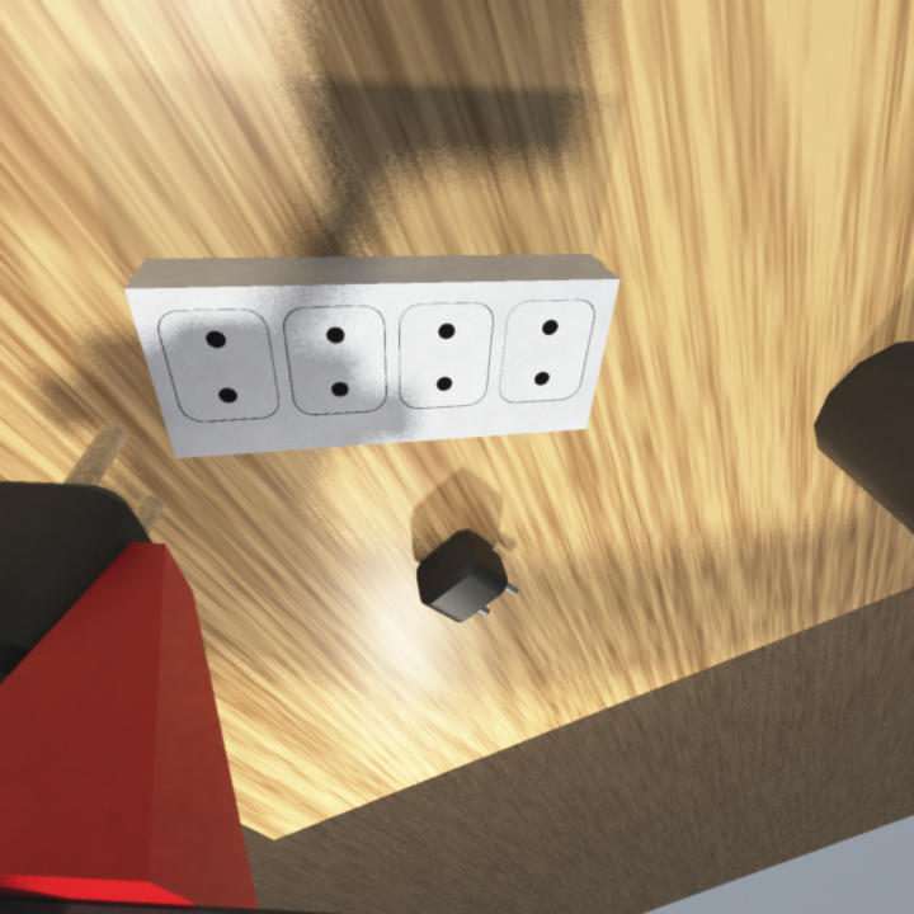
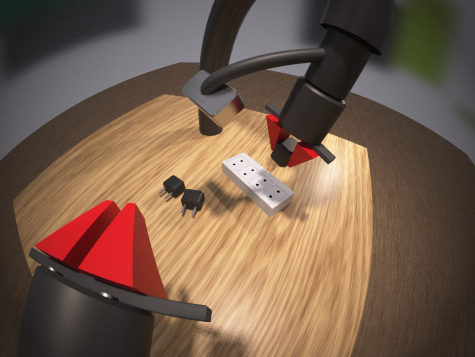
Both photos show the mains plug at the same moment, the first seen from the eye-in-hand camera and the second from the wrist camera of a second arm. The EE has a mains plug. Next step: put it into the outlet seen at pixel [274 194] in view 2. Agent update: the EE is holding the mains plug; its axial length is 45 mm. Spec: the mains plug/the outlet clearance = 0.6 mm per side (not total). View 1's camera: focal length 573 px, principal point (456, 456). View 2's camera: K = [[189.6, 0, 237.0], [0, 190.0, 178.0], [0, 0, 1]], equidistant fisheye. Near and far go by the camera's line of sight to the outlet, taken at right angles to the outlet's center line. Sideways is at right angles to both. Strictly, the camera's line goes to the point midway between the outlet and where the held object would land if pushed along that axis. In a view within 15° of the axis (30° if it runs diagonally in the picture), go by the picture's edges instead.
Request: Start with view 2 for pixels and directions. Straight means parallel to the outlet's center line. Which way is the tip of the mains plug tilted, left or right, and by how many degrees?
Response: Left, 16 degrees
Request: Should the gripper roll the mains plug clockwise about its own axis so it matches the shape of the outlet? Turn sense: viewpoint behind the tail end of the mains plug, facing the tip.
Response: Yes
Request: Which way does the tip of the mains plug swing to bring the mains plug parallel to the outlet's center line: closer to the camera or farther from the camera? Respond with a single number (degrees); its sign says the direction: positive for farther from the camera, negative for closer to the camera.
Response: 0
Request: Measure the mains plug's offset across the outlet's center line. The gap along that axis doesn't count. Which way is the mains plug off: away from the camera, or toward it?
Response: toward
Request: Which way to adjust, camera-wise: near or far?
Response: Far.
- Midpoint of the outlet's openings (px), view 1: (222, 368)
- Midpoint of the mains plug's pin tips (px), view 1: (135, 468)
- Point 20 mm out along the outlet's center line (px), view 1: (213, 402)
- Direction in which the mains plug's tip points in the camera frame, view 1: [0.04, -0.71, 0.70]
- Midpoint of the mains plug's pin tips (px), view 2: (276, 167)
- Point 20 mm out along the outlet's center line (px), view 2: (276, 185)
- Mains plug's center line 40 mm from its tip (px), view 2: (290, 147)
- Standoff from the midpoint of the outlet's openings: 70.2 mm
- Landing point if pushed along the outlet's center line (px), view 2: (269, 200)
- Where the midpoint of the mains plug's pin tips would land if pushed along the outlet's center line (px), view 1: (194, 317)
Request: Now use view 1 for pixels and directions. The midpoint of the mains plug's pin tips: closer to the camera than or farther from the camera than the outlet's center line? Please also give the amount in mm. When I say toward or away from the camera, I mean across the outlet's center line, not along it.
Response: Closer, 13.1 mm
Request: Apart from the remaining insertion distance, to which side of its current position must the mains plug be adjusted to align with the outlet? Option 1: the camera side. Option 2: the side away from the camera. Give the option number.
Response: 2
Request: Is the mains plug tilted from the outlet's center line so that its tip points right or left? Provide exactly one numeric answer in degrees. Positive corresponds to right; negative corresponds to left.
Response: +8
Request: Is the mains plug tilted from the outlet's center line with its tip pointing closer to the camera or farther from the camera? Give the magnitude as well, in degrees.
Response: Closer, 14°
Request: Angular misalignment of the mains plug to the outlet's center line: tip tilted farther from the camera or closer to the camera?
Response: Closer
